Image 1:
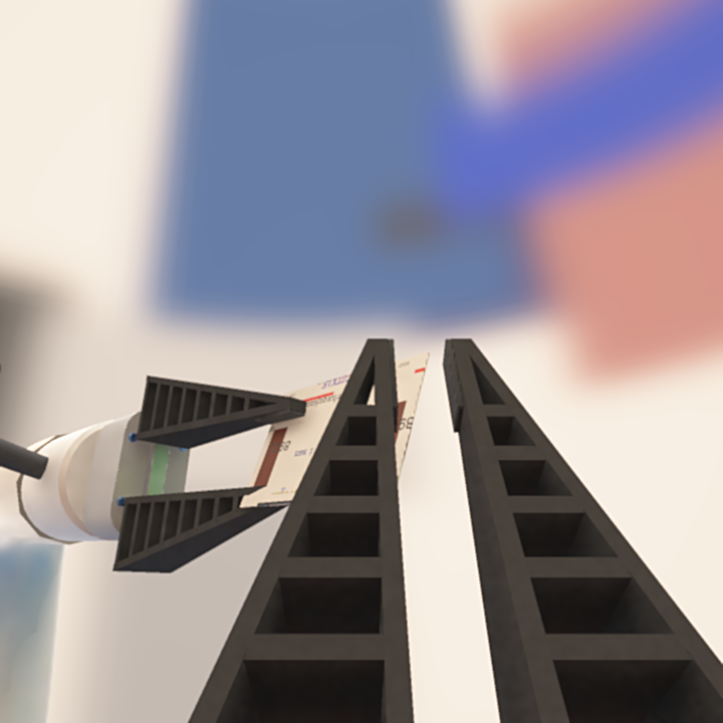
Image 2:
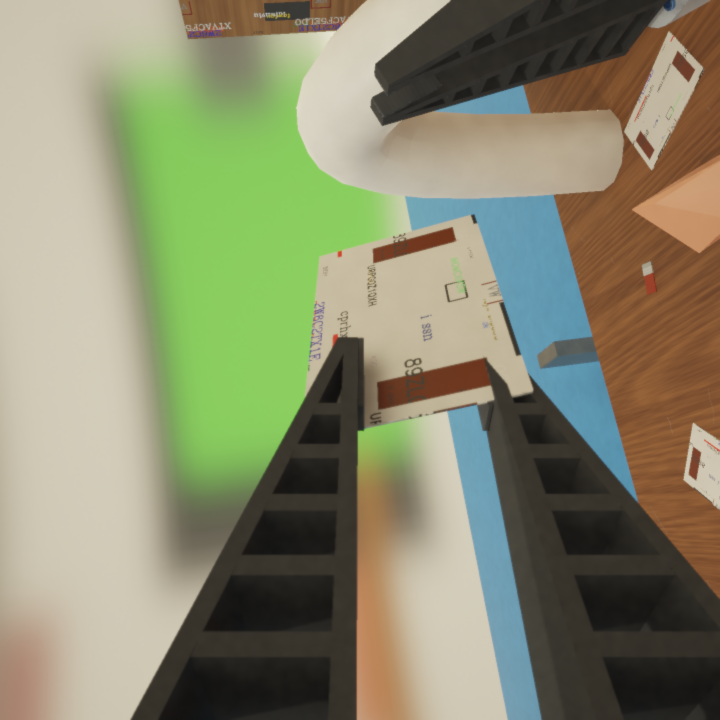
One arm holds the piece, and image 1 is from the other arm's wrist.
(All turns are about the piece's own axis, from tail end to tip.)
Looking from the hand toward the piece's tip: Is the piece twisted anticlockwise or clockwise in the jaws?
anticlockwise
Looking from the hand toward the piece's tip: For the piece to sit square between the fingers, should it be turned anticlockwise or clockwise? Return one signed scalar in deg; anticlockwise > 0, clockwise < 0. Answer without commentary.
-17
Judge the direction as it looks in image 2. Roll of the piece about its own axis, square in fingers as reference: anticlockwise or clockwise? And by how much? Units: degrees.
17 deg anticlockwise
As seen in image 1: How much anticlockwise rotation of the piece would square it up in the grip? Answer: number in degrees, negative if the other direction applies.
17
